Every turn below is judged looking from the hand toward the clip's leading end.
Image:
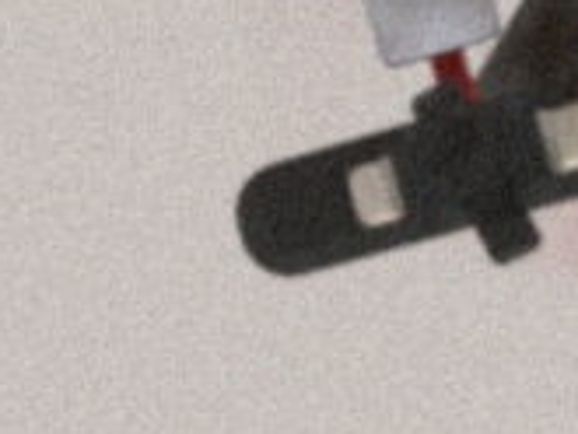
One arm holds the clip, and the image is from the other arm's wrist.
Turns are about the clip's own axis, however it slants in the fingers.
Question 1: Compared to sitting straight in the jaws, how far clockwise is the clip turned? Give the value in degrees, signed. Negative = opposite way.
+12
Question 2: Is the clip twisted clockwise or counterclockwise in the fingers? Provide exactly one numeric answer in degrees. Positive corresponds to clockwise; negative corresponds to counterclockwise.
+12
